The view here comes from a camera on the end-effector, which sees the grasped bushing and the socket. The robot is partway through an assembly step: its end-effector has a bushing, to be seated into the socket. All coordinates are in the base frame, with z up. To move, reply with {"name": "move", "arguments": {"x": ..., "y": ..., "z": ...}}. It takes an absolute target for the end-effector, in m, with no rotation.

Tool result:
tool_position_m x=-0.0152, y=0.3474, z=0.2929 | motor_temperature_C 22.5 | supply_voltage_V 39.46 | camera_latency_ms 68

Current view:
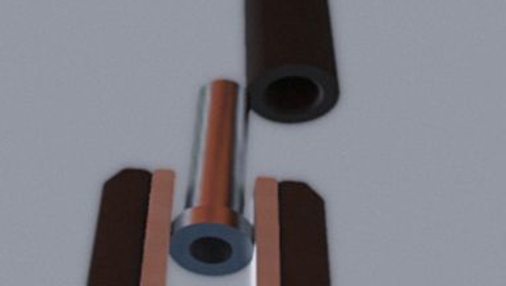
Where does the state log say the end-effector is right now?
x=-0.0152, y=0.3474, z=0.2929
